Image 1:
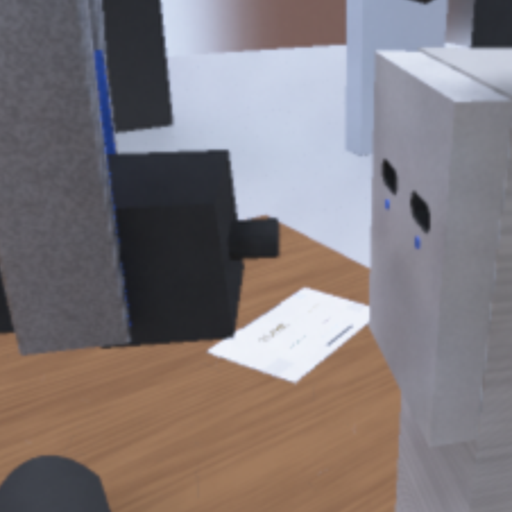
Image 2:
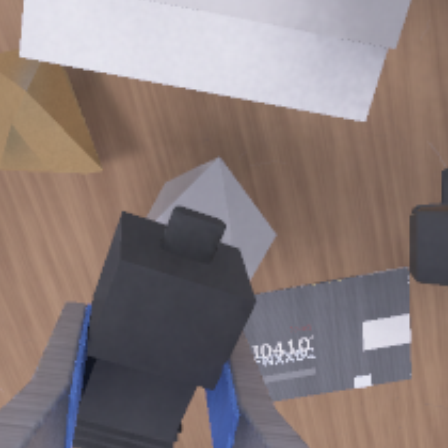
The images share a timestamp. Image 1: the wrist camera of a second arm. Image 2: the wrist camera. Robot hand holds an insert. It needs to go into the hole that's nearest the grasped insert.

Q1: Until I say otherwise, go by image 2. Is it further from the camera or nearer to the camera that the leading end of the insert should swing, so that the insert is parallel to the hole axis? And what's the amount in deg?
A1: 2 degrees further
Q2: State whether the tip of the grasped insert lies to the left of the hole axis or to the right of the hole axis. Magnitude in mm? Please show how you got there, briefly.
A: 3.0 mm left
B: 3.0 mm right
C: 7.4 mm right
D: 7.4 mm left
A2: Leading end at [200, 216], hole at [250, 83]
Gap along the axis ≈ 21.8 mm
Pushed straight in, it lands at [231, 77]
Its miss has a component of 20.2 px to the left
Scale that way ≈ 6.78 px/mm
Offset = 20.2 / 6.78 = 3.0 mm
Answer: A
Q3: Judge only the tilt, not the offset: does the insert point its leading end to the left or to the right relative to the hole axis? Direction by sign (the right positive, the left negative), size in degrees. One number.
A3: 9
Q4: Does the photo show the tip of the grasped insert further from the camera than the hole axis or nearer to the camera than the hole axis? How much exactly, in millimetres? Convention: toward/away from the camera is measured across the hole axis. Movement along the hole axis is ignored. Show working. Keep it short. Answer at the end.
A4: Image 2: leading end at [200, 216], hole at [250, 83]
Image 1: leading end at [278, 237], hole at [420, 211]
Let g be the gap along the axis, d the offset away from image 2's camera, and s the offset to the right in image 2
s ≈ -3.0 mm
In image 2 it looks 21.4 mm out along the axis: 1.0 g - 0.09 d = 21.4
In image 1 it looks 2.6 mm across the axis (down is positive): 0.97 d + 0.22 s = 2.6
Solving: g = 21.7 mm, d = 3.4 mm
Answer: 3.4 mm further
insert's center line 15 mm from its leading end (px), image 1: [177, 242]
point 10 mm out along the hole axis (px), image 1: [358, 215]
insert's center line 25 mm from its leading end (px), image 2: [150, 339]
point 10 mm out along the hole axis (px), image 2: [234, 151]
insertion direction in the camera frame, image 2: [0.18, -0.87, -0.45]
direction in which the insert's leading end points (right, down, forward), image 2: [0.33, -0.81, -0.48]
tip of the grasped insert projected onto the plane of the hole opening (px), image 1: [414, 228]
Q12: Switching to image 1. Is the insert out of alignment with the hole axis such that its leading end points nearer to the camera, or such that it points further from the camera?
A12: nearer
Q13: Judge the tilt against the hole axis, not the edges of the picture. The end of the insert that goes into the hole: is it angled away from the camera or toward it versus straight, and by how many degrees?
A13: Toward the camera, 10°
